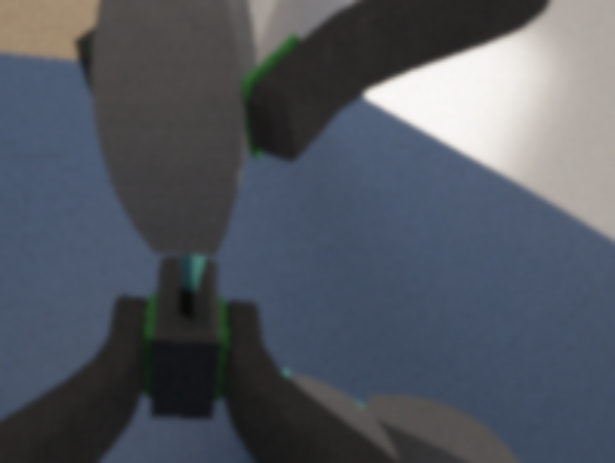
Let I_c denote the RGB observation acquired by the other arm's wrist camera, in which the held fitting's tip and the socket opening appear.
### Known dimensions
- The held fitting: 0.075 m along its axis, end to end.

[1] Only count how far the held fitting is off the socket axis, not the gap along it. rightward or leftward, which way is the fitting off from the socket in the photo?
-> rightward

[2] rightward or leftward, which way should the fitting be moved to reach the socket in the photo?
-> leftward

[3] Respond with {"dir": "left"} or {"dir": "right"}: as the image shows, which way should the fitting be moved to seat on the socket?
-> {"dir": "left"}

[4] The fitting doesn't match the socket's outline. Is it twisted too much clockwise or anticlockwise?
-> clockwise

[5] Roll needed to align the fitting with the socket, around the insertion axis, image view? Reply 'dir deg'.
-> ccw 9.1

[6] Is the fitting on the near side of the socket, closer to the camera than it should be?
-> No

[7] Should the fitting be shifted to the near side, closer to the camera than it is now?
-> Yes

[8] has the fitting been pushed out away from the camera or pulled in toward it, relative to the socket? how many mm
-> pushed out away from the camera, 5.3 mm

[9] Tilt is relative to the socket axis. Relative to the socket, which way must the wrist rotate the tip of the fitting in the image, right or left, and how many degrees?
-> Left, 5.4 degrees
